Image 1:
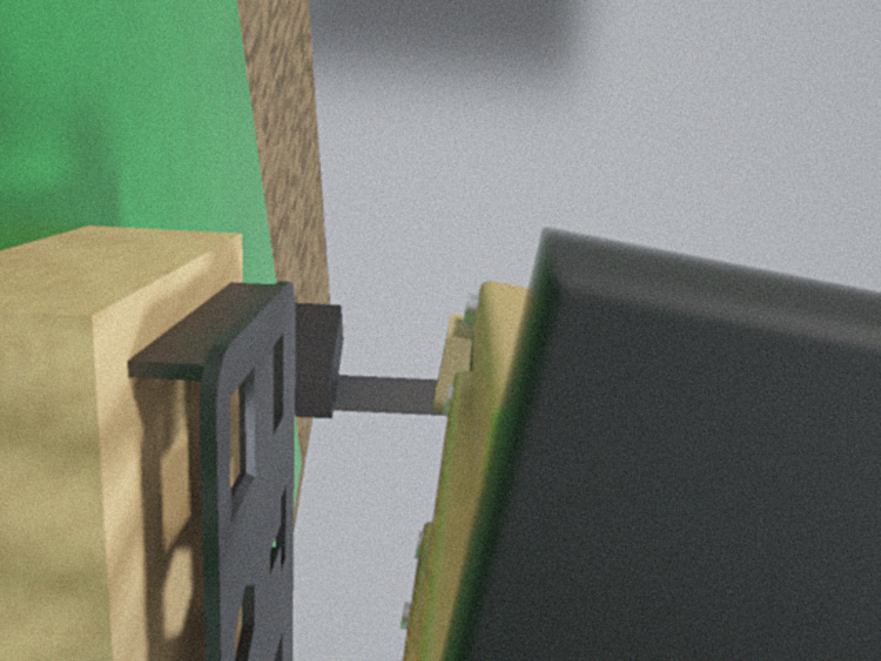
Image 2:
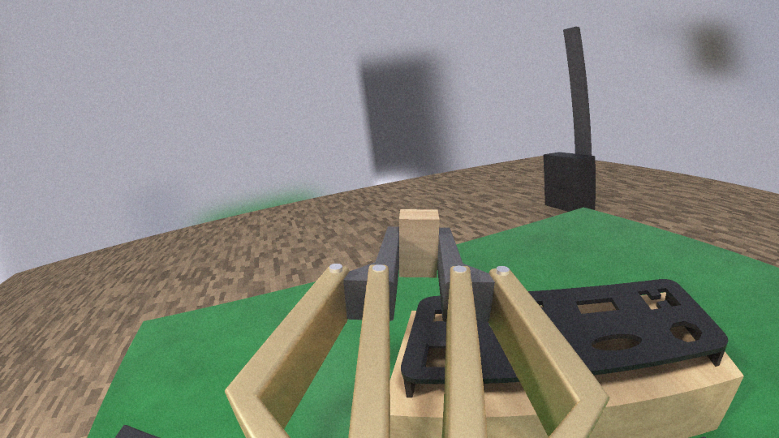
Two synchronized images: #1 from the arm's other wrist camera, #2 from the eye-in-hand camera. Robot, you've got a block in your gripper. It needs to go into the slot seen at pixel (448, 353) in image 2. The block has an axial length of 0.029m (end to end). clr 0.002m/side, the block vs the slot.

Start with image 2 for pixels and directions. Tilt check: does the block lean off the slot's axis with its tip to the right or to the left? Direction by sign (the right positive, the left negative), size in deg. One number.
-7
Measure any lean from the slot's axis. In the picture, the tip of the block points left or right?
left
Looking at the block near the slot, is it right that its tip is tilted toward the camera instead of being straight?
No
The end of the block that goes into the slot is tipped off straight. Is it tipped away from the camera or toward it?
away
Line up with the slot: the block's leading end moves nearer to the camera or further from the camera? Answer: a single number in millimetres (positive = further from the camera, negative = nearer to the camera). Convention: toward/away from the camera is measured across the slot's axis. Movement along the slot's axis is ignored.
-17.4
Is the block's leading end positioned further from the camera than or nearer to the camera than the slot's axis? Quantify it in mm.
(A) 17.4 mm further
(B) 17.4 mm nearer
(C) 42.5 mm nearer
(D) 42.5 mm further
A
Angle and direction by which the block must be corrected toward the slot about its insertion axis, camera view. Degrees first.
8° clockwise
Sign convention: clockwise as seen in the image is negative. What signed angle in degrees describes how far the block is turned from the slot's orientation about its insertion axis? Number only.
8
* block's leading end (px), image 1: (441, 360)
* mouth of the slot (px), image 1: (243, 440)
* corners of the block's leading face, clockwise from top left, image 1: (450, 312), (447, 335), (431, 411), (436, 384)
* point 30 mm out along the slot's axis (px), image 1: (397, 448)
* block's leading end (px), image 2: (418, 270)
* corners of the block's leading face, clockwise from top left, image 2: (400, 264), (435, 264), (436, 277), (399, 277)
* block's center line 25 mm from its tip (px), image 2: (419, 221)
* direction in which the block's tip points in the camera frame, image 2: [0.01, 0.93, 0.37]
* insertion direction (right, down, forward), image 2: [0.13, 0.95, 0.29]
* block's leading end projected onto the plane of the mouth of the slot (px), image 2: (425, 335)
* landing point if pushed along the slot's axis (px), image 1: (260, 352)
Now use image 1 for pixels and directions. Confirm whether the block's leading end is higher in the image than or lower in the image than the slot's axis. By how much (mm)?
higher, 17.9 mm
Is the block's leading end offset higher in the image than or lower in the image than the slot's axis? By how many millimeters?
higher, 17.9 mm
